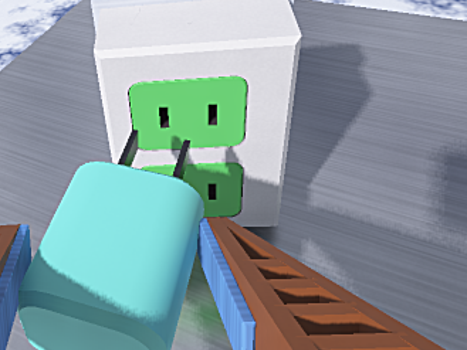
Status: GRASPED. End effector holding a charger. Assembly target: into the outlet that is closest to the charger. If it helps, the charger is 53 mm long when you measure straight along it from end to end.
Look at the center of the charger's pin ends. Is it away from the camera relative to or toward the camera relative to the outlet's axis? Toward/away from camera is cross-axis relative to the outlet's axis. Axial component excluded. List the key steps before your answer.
Tip at (161, 142), outlet at (188, 116)
Gap along the axis ≈ 14.6 mm
Pushed straight in, it lands at (160, 105)
Its miss has a component of 12.0 px toward the camera
Scale that way ≈ 2.94 px/mm
Offset = 12.0 / 2.94 = 4.1 mm
Final answer: toward
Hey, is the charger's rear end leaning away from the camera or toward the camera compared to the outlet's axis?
away
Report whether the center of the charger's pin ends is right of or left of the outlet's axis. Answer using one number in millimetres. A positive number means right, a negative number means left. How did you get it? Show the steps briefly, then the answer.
Tip at (161, 142), outlet at (188, 116)
Gap along the axis ≈ 14.6 mm
Pushed straight in, it lands at (160, 105)
Its miss has a component of 26.8 px left
Scale that way ≈ 3.83 px/mm
Offset = 26.8 / 3.83 = 7.0 mm
Final answer: -7.0
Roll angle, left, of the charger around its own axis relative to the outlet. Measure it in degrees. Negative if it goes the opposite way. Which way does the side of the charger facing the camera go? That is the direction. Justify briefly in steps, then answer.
Across its tip, its midline runs from (133, 137) to (190, 148)
Matched to the outlet, that would run from (133, 139) to (190, 146)
So it's rolled about 5° right
Final answer: -5
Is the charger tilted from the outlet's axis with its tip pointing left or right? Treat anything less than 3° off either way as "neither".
right
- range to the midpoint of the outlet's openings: 14.5 cm
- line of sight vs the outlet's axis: 40°
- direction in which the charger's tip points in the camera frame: [0.33, -0.68, 0.65]
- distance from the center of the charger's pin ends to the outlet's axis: 8.1 mm
